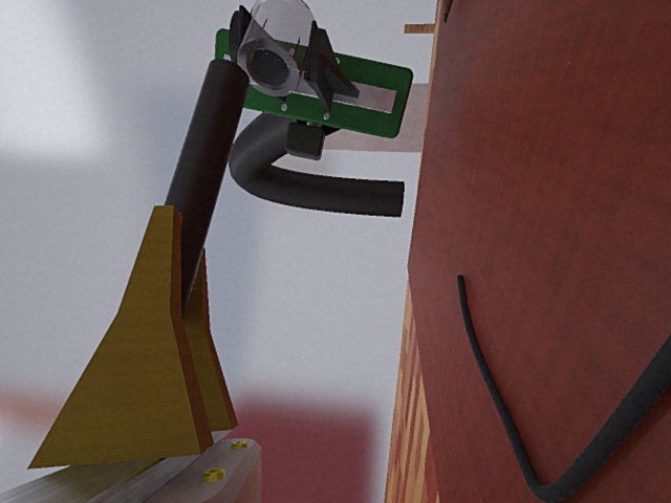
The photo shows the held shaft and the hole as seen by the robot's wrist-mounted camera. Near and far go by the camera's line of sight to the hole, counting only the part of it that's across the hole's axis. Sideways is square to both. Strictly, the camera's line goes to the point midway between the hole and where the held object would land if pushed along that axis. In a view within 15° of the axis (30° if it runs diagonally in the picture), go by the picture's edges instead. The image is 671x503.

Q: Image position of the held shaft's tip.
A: [230, 73]
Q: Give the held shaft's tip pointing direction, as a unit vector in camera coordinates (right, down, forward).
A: [0.19, -0.96, 0.21]
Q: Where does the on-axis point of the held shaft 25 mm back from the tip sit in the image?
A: [212, 130]
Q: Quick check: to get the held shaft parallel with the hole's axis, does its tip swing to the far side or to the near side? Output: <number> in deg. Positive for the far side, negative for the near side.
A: 8
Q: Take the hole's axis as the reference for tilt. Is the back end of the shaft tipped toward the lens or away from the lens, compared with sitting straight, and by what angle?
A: Away from the lens, 8°
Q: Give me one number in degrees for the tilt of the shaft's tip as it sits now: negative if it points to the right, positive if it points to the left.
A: +4°
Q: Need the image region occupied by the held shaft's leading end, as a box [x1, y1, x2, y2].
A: [210, 58, 248, 87]
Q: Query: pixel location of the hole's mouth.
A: [268, 70]
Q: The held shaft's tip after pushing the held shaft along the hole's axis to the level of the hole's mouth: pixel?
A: [237, 56]
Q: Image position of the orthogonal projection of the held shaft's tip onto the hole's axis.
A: [262, 87]
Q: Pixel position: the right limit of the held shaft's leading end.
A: [248, 82]
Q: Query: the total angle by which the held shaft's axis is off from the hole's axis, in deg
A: 9°
